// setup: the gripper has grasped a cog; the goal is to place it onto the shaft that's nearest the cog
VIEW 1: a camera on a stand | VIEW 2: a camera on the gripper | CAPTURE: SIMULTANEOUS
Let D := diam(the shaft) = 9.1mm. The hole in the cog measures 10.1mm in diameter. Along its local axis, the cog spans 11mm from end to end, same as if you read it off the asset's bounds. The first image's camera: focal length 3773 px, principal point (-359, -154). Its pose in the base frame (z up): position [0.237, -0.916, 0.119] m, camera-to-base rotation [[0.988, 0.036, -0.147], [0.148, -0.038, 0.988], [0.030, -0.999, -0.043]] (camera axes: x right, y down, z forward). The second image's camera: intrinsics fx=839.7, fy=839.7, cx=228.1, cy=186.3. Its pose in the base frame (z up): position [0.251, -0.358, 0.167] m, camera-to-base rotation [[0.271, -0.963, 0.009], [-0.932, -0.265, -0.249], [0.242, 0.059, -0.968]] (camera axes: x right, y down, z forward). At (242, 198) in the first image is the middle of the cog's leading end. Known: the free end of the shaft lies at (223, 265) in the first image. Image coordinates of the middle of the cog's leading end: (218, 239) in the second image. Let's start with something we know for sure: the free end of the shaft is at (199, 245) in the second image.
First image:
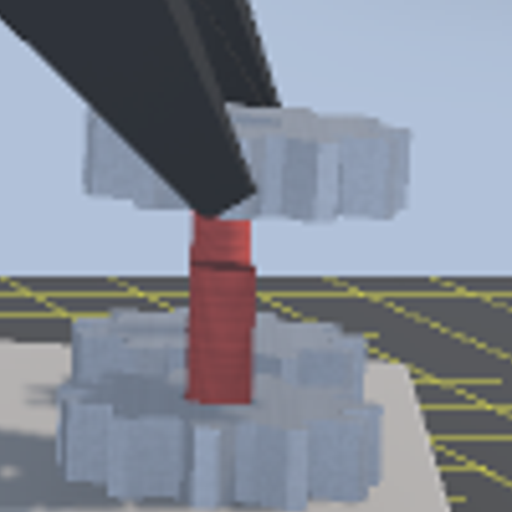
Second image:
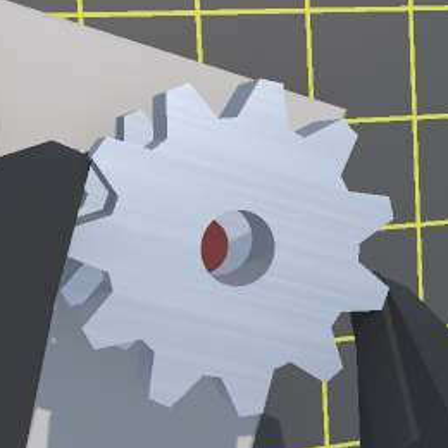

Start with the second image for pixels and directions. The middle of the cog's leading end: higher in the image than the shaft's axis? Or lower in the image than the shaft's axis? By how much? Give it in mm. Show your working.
Leading end at (218, 239), shaft at (199, 245)
Gap along the axis ≈ 9.5 mm
Pushed straight on, it lands at (204, 232)
Its miss has a component of 13.4 px toward the top of the picture
Scale that way ≈ 6.43 px/mm
Offset = 13.4 / 6.43 = 2.1 mm
So: higher, 2.1 mm
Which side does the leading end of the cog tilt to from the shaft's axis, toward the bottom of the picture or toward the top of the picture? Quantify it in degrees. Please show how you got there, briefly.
Leading end at (218, 239)
10 mm back along its center line: (236, 247)
If it were straight, that would be at (235, 248)
The difference has a component of 1.4 px toward the top of the picture
At about 7.52 px/mm, that's 1.4 / 7.52 = 0.2 mm
Its tail end leans asin(0.2 / 10) = 1° that way, so its leading end points toward the bottom of the picture
So: down, 1 degree
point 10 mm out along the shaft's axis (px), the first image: (226, 194)
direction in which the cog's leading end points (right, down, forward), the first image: [-0.05, 1.00, 0.05]
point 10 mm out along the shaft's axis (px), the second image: (214, 254)
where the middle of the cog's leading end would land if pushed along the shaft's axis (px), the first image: (239, 266)
